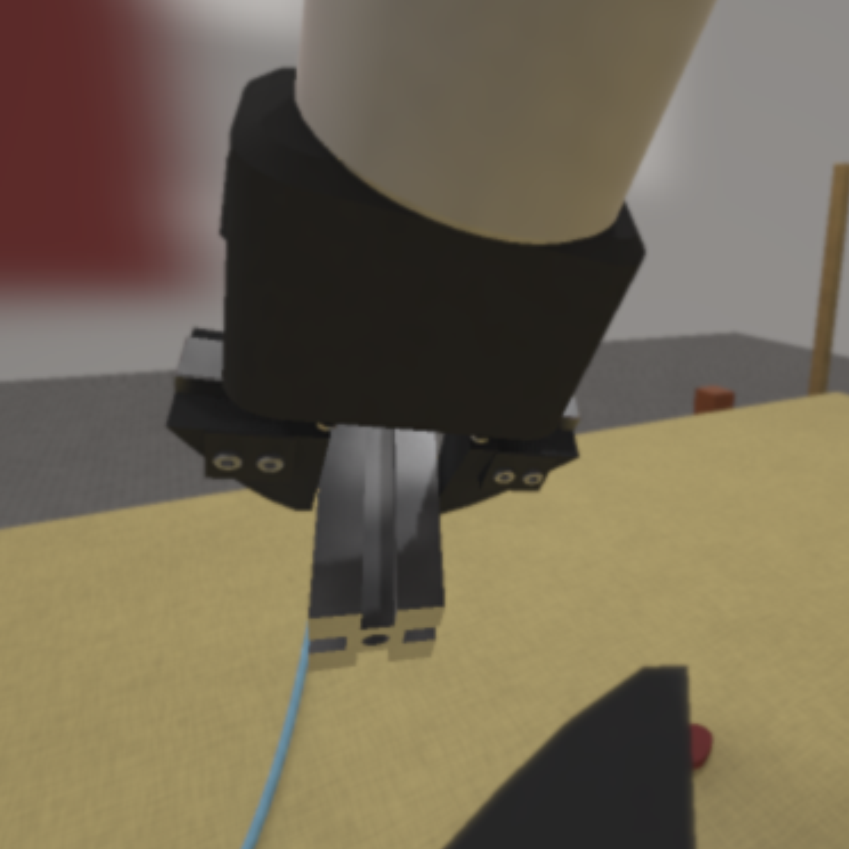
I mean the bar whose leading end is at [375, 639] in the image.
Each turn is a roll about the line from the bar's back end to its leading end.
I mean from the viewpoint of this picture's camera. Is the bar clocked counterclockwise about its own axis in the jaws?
Yes
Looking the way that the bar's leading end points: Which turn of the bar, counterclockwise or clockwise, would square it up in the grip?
Counterclockwise
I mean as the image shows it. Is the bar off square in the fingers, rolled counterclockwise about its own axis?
Yes
